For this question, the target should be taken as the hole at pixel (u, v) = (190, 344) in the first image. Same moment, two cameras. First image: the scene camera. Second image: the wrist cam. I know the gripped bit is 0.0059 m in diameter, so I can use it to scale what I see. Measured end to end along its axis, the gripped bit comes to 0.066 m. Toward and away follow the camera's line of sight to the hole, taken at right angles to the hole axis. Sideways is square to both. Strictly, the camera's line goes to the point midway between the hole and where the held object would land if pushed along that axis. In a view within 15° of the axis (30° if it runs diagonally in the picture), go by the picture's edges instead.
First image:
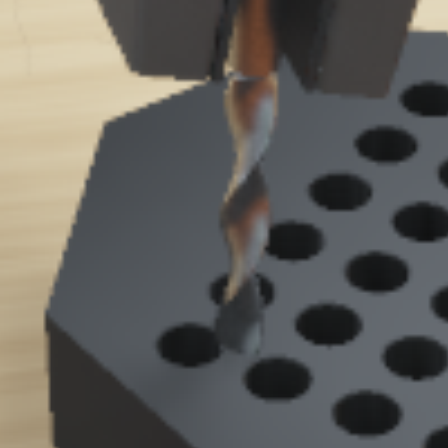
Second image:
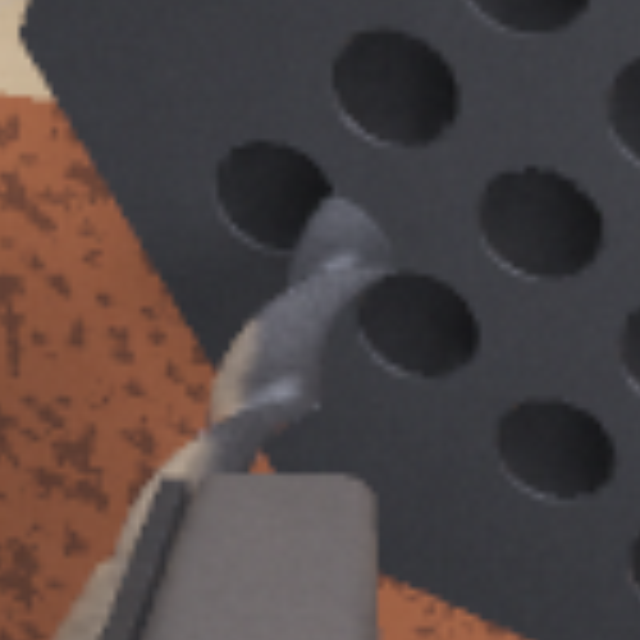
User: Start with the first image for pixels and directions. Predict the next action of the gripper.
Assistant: Swing the gripped bit's tail end 3 degrees to the left and 3 degrees toward the viewer, pivoting on its leading end. Move the gripped bit 5.5 mm to the left. Then guide it straight in.
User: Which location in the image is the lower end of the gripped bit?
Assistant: (237, 345)
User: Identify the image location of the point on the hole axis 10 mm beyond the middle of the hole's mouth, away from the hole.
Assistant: (189, 275)
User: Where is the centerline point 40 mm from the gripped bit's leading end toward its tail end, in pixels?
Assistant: (254, 38)
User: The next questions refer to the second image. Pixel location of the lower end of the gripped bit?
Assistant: (358, 232)
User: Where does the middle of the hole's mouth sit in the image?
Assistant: (274, 198)
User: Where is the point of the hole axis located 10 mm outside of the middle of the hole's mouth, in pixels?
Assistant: (212, 287)
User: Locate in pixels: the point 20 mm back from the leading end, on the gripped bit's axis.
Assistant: (254, 412)
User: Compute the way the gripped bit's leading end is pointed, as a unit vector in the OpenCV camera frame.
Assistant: [0.14, -0.47, 0.87]
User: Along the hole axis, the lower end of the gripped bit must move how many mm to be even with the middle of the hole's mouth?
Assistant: 0.3 mm
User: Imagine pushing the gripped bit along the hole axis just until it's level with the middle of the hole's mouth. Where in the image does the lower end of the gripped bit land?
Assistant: (360, 230)
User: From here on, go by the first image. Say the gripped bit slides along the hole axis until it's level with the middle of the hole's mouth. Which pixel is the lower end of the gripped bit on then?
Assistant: (237, 347)
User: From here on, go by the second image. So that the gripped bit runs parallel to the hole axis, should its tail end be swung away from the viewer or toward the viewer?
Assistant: away
